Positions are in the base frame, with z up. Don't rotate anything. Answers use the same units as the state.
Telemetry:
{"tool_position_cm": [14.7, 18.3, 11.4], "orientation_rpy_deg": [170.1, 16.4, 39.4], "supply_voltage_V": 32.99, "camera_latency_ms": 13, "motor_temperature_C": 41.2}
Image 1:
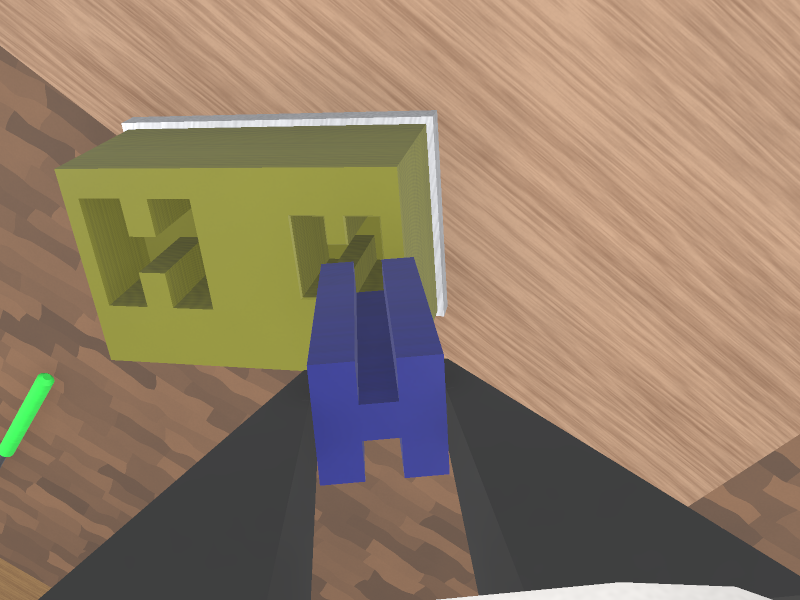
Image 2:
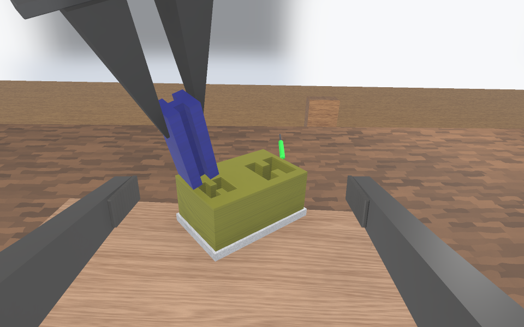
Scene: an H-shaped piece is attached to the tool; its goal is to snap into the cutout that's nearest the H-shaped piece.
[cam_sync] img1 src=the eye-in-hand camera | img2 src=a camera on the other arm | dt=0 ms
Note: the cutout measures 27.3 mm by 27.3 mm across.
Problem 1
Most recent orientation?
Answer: [170.1, 16.4, 39.4]
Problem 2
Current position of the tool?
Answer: [14.7, 18.3, 11.4]
